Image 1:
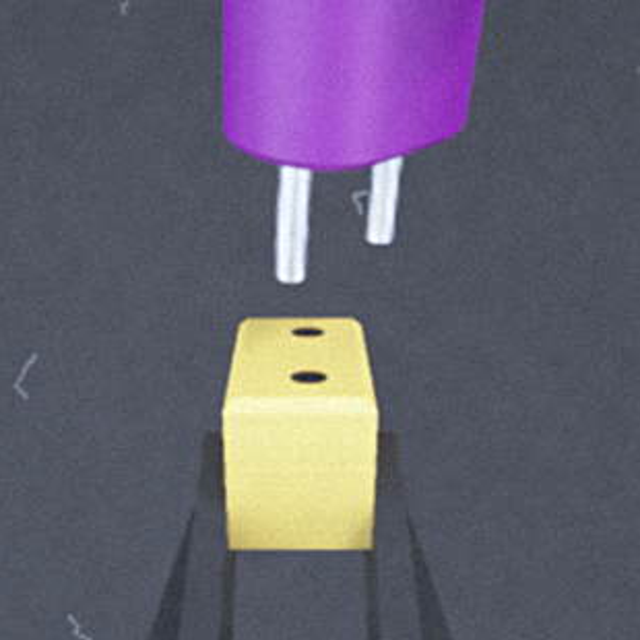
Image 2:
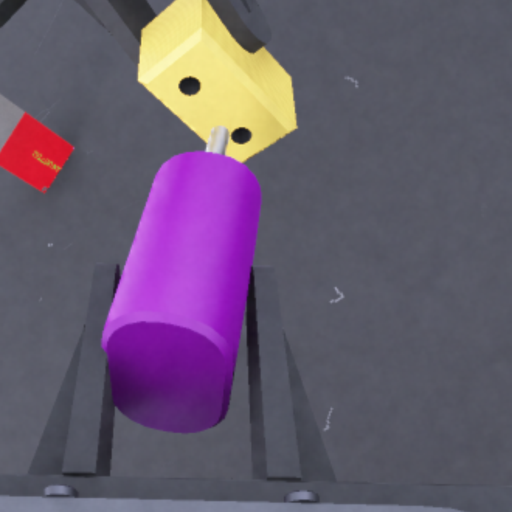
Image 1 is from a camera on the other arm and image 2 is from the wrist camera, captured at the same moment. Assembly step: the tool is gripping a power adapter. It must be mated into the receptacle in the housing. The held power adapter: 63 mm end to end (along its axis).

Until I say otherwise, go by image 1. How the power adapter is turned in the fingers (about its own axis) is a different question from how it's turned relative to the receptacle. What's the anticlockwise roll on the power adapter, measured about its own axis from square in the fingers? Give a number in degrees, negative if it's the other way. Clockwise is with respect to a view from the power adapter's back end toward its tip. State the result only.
0
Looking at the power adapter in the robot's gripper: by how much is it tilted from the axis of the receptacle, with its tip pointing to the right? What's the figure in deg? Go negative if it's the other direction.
-3
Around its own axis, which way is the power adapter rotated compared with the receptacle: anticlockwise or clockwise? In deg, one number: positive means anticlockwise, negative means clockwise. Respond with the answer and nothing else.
-42
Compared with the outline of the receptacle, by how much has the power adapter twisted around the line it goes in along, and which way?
Clockwise, 42°.
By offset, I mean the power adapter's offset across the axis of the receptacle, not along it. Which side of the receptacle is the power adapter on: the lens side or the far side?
the far side
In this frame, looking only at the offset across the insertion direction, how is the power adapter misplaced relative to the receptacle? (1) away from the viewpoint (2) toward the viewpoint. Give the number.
1
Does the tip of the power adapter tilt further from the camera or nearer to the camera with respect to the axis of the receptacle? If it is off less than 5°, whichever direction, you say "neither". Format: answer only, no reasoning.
further
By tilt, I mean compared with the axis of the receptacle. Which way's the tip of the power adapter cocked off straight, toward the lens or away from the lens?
Away
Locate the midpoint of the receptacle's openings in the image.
[308, 353]
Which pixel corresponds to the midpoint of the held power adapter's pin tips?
[336, 258]
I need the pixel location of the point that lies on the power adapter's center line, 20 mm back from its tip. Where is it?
[348, 110]
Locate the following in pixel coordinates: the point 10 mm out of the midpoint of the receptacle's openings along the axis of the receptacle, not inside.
[308, 283]
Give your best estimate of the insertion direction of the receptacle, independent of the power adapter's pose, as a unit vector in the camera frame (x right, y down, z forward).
[0.00, 0.88, 0.47]
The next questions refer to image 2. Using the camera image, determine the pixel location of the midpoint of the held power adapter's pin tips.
[218, 168]
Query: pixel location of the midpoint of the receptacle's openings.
[216, 111]
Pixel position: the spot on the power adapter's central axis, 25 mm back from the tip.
[200, 238]
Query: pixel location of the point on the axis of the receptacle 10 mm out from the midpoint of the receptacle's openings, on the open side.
[216, 139]
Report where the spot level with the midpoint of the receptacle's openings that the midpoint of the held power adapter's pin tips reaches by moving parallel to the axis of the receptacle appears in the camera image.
[217, 133]
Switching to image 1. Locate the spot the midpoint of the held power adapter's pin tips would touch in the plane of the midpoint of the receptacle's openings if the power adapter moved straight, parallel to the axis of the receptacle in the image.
[334, 341]
